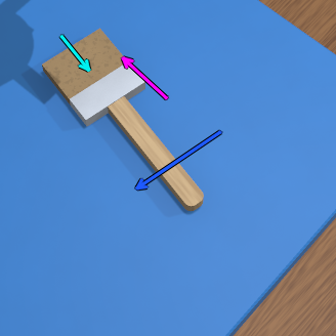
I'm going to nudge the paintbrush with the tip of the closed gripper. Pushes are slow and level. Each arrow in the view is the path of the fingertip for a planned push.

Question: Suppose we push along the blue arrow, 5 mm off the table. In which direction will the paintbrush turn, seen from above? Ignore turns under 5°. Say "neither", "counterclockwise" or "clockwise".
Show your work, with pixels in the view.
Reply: The push goes from (220, 132) to (137, 188).
In the view, it goes mostly left.
The center of mass is at (115, 103).
The push's line passes below the center of mass.
Pushing left, below the center of mass, turns it clockwise.
Answer: clockwise
